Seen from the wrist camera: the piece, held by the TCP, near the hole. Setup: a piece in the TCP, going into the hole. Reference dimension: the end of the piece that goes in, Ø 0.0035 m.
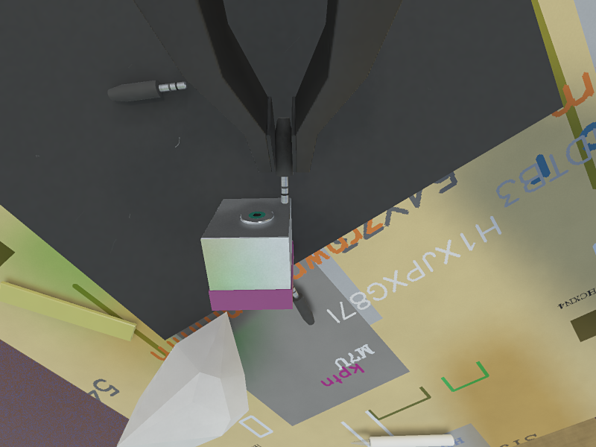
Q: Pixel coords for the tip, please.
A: (284, 202)
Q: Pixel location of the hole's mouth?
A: (257, 214)
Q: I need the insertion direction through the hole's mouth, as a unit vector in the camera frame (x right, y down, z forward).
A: [0.02, 0.90, 0.45]
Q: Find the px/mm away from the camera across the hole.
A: 0.8
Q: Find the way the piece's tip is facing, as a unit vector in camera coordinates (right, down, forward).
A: [0.00, 0.92, 0.40]
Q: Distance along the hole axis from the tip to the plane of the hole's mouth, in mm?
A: 9.7 mm
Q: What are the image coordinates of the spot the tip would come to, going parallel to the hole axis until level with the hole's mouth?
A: (285, 221)
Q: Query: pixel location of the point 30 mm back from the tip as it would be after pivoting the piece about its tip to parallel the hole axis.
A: (282, 140)
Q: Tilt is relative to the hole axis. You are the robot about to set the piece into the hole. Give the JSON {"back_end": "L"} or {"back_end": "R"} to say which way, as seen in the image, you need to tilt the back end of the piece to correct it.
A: {"back_end": "L"}
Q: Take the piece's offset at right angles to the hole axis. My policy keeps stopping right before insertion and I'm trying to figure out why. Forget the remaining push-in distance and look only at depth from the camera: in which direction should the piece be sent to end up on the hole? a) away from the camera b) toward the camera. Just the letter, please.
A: a
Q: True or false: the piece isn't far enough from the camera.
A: True
